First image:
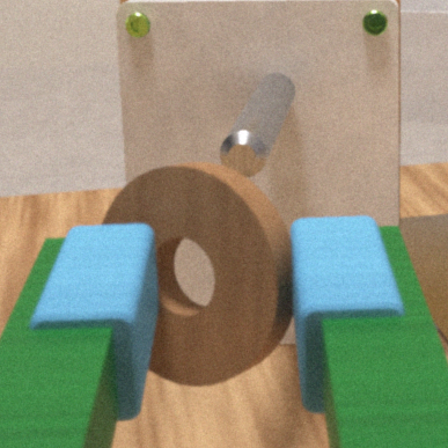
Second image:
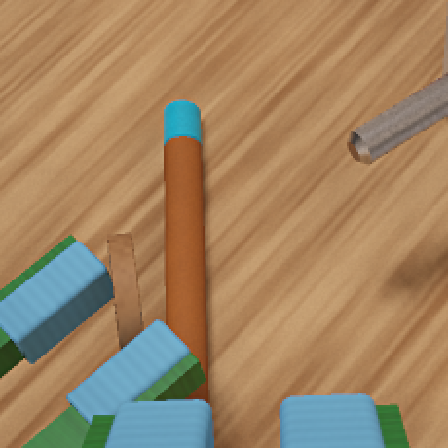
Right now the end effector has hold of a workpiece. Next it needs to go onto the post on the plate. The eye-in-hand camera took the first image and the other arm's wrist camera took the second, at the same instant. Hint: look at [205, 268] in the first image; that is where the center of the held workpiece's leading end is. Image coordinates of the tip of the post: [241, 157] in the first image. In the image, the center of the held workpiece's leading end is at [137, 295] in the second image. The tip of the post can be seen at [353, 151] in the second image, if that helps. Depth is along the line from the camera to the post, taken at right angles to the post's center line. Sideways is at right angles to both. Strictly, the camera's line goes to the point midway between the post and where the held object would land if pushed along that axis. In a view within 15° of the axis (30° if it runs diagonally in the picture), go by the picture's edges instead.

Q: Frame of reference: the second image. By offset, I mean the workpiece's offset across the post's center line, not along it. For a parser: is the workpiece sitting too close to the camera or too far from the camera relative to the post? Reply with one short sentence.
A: It is too close to the camera.
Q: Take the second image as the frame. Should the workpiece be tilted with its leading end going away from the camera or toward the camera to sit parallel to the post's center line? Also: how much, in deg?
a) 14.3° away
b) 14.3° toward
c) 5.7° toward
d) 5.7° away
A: d
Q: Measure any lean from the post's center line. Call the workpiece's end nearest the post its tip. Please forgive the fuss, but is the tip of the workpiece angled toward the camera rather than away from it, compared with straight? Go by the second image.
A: Yes
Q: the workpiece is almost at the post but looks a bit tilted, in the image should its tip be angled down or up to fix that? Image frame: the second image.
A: its tip should be angled up.
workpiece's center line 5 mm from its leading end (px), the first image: [182, 276]
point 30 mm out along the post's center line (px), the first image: [214, 208]
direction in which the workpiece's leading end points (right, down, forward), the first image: [0.51, -0.07, 0.85]
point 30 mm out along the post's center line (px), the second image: [248, 215]
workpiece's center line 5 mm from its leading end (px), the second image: [115, 297]
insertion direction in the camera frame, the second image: [0.82, -0.52, 0.25]
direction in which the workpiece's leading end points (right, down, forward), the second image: [0.98, -0.11, 0.17]
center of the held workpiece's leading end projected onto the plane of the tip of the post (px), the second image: [364, 157]
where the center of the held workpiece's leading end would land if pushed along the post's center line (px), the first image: [264, 145]
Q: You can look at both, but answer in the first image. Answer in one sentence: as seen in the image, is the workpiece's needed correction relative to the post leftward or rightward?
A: Its needed correction is leftward.
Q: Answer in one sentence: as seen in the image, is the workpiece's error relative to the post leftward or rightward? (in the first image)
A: Its error is rightward.
